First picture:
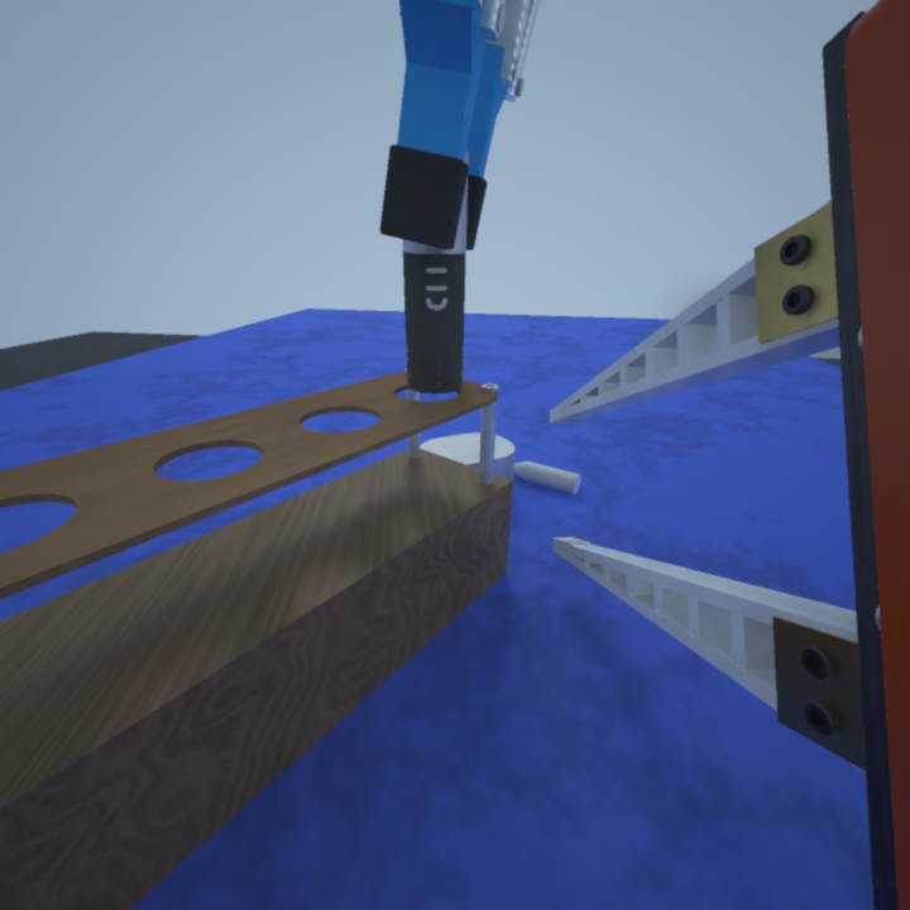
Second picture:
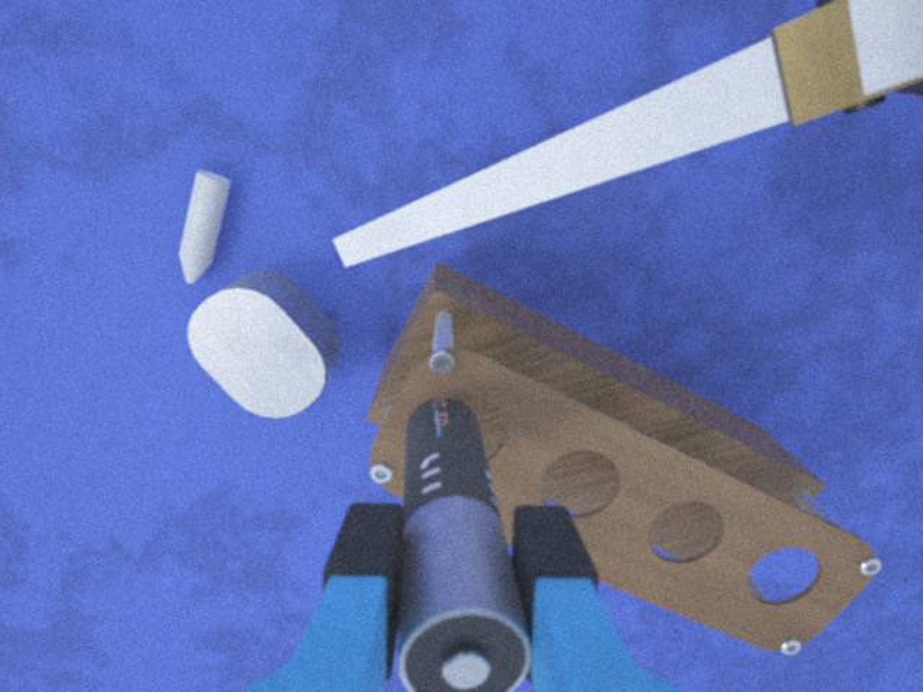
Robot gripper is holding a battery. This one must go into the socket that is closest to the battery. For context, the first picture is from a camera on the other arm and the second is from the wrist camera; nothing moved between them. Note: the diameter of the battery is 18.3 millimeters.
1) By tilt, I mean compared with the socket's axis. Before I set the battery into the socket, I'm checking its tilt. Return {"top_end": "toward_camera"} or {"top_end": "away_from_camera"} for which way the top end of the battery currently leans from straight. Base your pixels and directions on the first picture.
{"top_end": "toward_camera"}

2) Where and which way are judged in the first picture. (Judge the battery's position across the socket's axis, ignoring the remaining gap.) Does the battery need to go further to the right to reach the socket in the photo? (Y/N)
N

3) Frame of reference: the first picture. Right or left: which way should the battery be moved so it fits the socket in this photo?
left

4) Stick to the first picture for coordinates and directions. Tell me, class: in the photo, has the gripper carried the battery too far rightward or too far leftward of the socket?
It has carried it too far rightward.

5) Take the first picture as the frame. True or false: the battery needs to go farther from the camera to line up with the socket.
False

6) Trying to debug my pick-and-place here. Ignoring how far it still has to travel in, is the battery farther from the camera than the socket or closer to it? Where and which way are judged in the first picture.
Farther

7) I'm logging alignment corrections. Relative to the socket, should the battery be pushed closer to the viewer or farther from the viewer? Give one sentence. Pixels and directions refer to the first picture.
It should be pushed closer to the viewer.
